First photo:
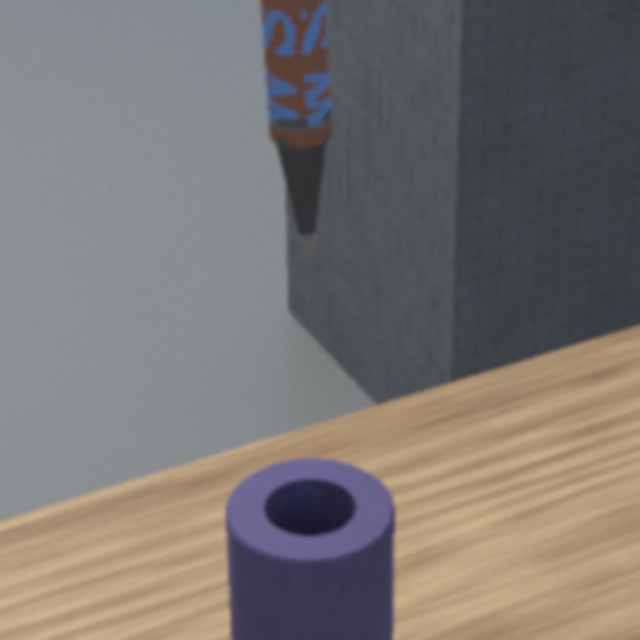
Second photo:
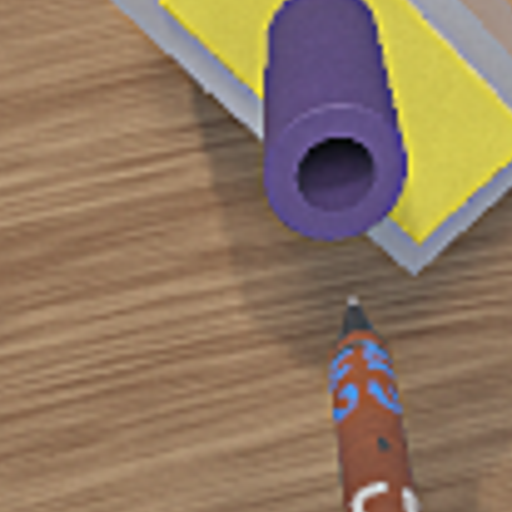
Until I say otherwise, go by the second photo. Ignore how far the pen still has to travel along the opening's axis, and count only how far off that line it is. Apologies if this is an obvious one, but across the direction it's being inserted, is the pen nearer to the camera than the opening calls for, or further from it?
further

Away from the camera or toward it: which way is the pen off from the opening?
away

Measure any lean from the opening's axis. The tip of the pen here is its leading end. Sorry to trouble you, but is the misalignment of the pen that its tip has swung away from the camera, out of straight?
Yes
